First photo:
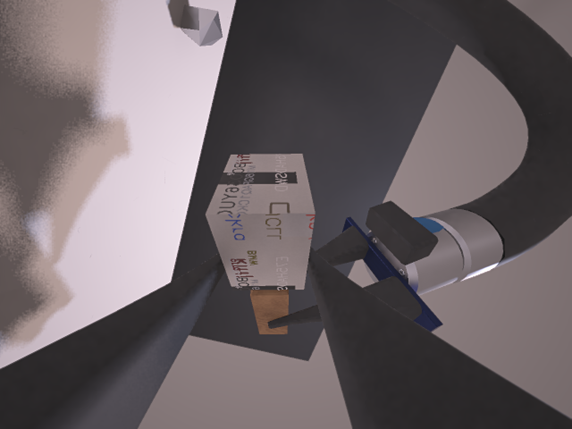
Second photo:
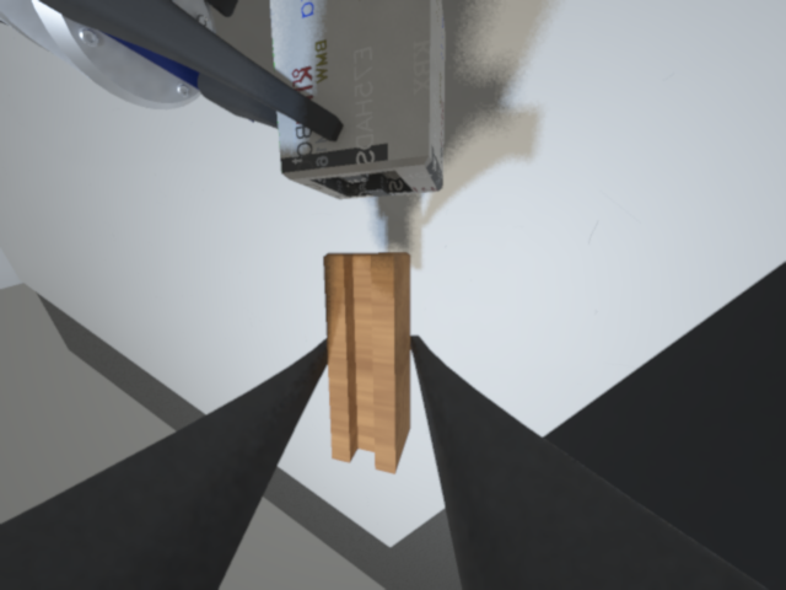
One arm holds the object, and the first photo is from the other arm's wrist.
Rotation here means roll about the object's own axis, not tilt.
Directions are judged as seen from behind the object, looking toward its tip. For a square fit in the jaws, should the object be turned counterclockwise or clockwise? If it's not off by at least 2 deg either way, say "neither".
Clockwise
